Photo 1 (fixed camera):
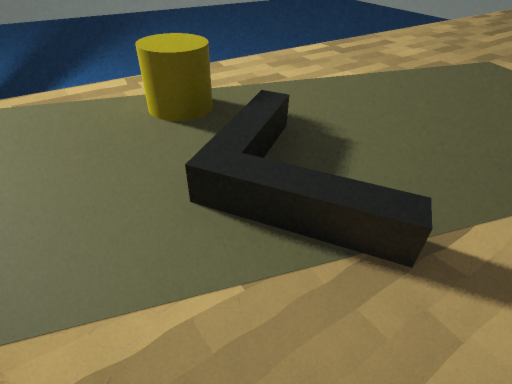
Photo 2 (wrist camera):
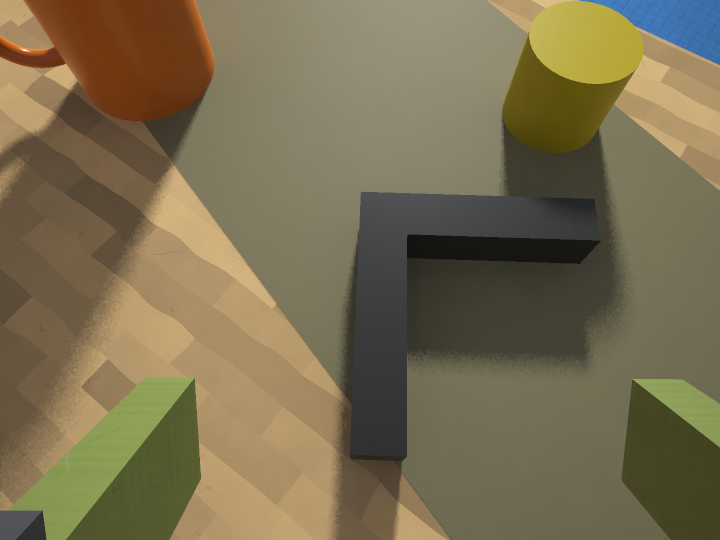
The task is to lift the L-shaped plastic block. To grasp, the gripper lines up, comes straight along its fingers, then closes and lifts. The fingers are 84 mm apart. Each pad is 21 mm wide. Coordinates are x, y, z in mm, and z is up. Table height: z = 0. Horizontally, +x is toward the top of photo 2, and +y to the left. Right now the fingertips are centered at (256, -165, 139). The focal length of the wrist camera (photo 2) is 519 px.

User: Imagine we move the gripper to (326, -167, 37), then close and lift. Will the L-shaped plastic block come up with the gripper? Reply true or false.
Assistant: false

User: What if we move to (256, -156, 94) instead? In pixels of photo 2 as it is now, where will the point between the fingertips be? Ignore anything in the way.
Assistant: (363, 446)

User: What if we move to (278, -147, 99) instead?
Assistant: (333, 367)

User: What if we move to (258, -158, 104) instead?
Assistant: (370, 437)

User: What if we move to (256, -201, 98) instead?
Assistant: (530, 445)
